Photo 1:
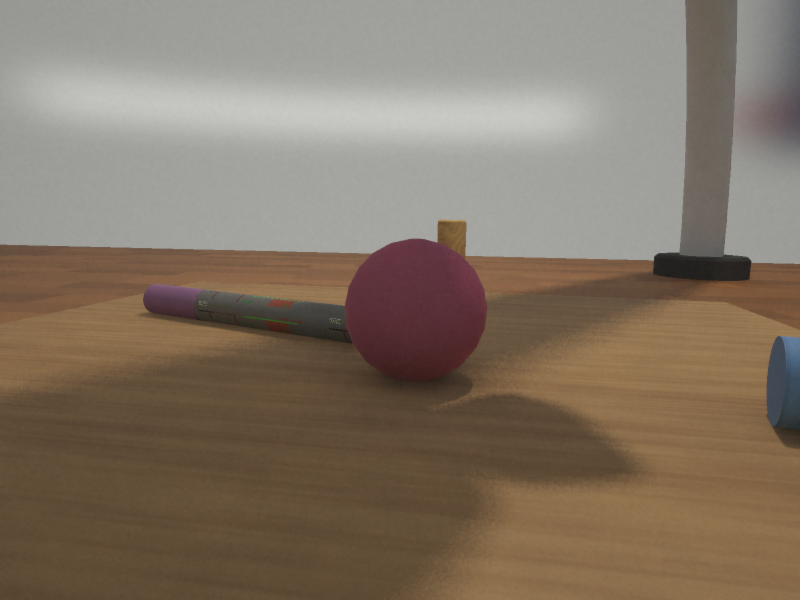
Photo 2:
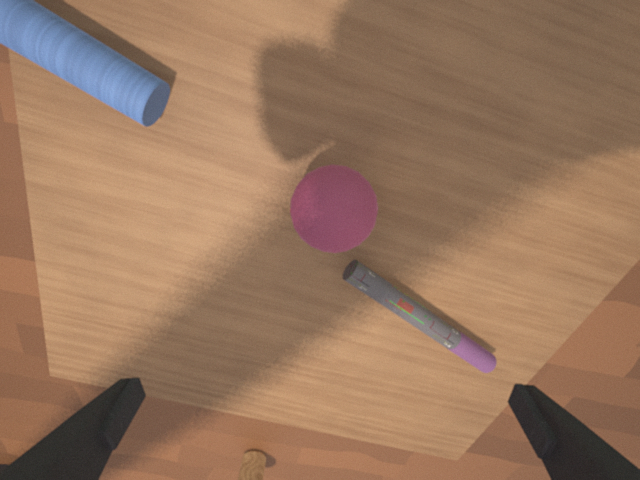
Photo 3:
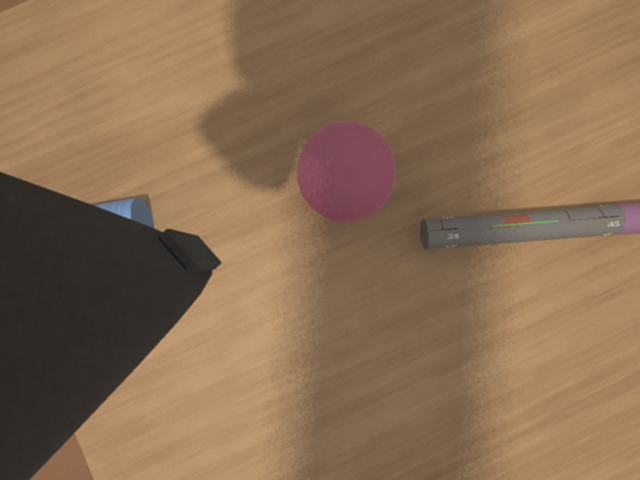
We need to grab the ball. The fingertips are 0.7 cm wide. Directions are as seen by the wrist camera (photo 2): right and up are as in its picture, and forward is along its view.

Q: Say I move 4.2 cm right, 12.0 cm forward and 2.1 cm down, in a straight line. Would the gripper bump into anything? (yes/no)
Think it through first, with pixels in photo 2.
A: Path of the gripper's tip: (324, 388) to (387, 335)
Height above the table: 13.1 cm to 3.4 cm
Nothing is in the way.
Answer: no
